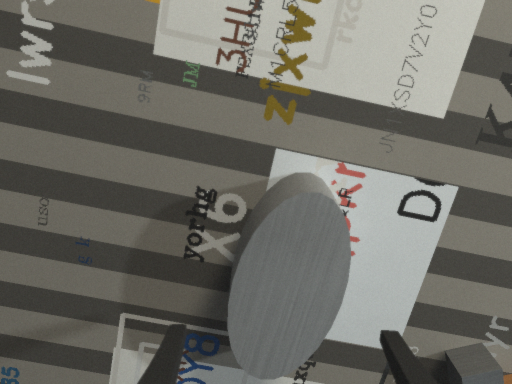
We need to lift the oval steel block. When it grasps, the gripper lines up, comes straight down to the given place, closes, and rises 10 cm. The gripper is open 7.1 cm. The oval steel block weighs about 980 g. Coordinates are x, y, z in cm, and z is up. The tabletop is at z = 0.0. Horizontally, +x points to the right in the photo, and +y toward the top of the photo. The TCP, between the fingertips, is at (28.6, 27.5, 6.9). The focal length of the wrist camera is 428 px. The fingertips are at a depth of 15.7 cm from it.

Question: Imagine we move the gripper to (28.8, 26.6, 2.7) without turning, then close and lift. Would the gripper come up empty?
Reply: No

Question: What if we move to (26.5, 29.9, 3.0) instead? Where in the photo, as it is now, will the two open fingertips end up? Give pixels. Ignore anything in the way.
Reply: (147, 226) and (310, 231)

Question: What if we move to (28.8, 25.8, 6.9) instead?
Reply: (193, 364) and (379, 369)

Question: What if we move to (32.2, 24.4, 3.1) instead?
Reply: (277, 333) and (426, 337)

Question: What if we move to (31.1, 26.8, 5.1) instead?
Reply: (254, 314) and (425, 319)

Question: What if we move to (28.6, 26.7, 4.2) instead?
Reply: (197, 305) and (360, 310)

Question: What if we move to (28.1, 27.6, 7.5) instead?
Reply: (169, 336) and (371, 342)

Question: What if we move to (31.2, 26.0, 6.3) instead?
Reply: (256, 350) and (436, 355)
